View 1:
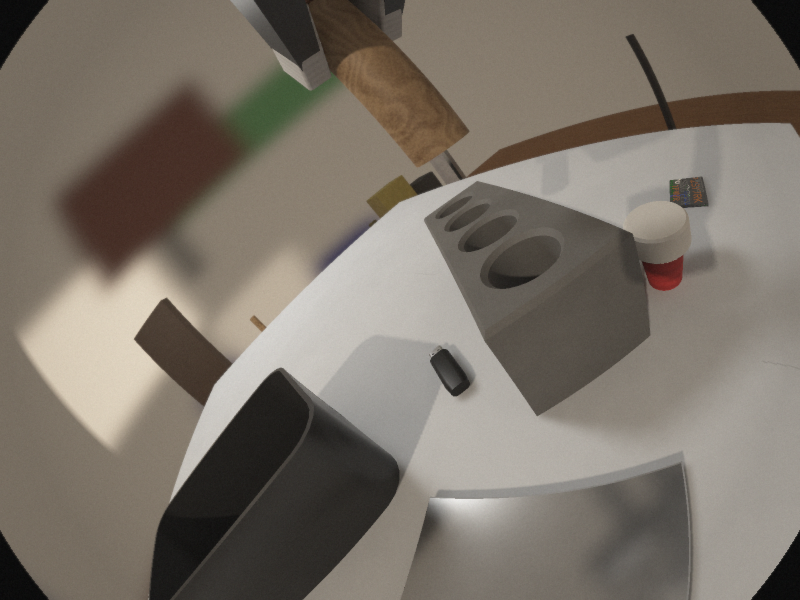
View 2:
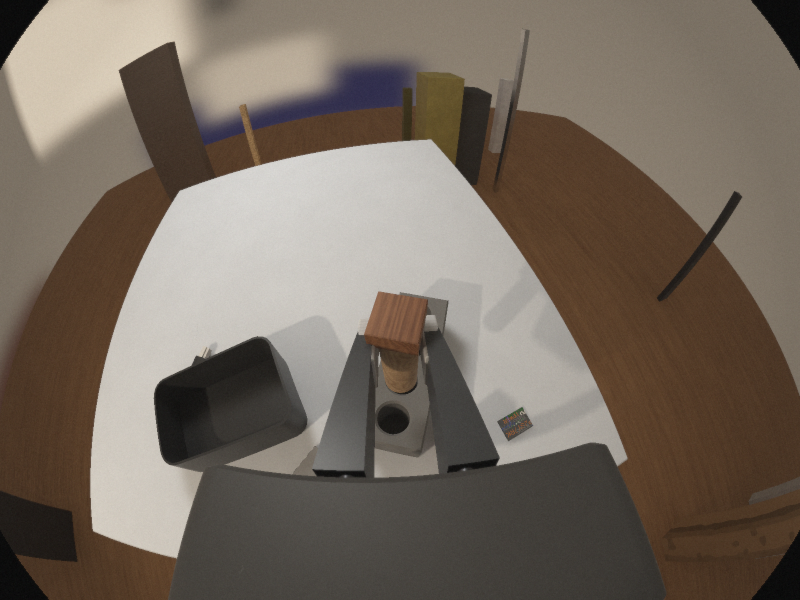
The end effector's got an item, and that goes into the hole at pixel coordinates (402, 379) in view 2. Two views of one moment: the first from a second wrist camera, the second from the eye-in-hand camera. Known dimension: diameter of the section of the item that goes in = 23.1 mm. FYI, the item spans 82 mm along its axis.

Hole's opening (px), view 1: (487, 229)
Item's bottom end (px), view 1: (442, 148)
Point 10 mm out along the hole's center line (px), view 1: (475, 210)
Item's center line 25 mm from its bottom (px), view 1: (397, 94)
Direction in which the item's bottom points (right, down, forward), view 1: [0.62, 0.68, 0.39]
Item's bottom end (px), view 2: (400, 377)
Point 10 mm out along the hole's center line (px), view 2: (402, 374)
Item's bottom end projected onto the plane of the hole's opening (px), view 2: (400, 394)
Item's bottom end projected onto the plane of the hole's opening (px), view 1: (501, 236)
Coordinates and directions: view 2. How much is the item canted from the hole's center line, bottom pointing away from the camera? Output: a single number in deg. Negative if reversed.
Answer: +1
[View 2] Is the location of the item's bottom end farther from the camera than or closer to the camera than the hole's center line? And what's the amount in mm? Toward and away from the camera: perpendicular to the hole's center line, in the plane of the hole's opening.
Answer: 14.2 mm closer
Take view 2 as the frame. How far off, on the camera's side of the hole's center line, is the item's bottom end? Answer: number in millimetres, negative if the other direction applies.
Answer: +14.2
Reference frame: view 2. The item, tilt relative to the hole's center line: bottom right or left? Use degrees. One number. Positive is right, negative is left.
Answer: +1
